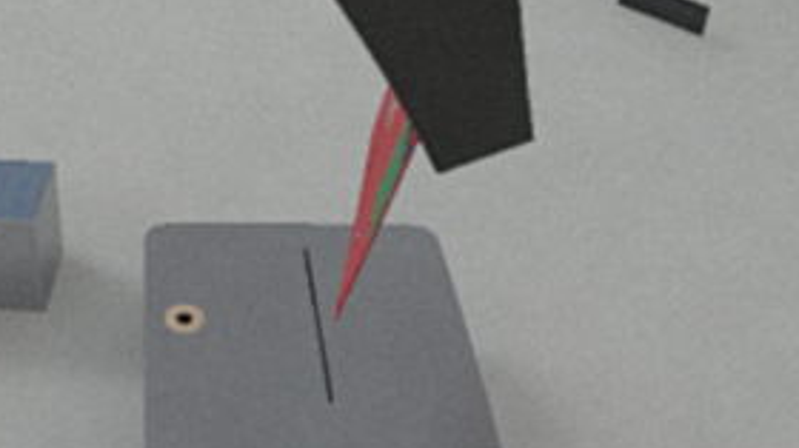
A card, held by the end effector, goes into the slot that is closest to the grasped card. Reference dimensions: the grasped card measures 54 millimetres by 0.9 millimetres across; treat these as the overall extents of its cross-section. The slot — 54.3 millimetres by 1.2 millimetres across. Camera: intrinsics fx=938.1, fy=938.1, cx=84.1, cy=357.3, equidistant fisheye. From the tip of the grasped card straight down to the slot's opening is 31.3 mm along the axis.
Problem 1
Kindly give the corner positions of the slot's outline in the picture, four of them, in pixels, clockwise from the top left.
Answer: (303, 250), (308, 250), (333, 396), (328, 396)
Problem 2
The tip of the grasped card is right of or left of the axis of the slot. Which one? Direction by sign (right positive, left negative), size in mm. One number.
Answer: 5.1
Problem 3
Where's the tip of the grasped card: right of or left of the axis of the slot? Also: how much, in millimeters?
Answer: 5.1 mm right
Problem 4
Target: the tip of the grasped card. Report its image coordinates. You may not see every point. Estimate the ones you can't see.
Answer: (356, 219)
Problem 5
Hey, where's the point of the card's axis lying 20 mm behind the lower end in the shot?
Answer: (374, 173)
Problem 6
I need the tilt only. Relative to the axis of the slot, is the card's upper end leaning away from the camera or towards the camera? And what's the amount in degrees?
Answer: 19° towards
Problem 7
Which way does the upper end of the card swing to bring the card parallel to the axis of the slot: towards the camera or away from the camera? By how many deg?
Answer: 19° away
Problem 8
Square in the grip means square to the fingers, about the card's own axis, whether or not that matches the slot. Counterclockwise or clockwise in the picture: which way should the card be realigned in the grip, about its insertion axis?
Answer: counterclockwise
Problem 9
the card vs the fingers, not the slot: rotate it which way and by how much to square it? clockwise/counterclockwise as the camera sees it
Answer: counterclockwise, 16°
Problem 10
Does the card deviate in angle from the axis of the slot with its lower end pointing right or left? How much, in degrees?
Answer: 6° left
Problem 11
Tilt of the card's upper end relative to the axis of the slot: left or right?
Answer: right
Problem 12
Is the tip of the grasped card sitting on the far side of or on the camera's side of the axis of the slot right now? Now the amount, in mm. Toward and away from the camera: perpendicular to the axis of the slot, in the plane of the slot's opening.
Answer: 3.4 mm to the far side
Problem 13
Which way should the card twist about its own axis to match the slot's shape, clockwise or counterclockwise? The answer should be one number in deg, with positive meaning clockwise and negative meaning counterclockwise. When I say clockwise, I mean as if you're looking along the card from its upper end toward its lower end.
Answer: -16
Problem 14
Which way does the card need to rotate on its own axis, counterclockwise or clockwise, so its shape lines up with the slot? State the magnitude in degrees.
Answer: 16° counterclockwise
